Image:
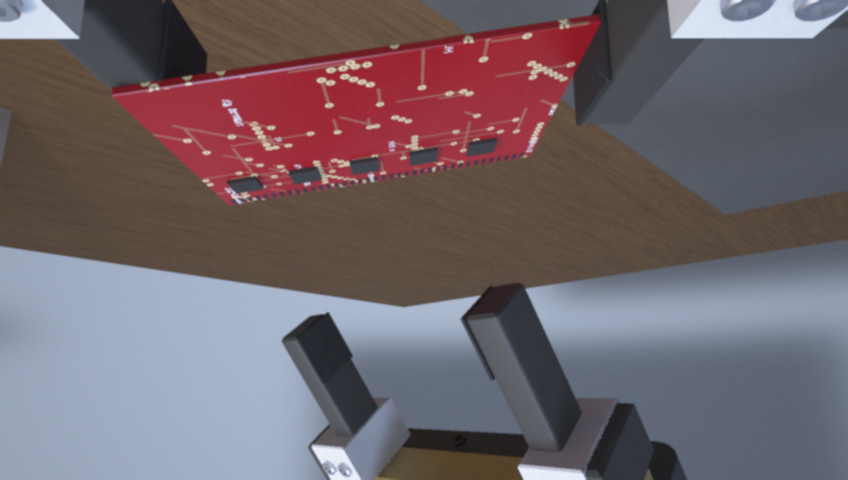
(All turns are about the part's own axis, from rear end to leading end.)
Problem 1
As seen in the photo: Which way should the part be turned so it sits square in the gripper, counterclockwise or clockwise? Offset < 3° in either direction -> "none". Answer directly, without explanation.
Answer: clockwise
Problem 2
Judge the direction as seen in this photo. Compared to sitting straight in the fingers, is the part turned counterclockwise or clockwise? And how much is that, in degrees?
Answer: counterclockwise, 10°
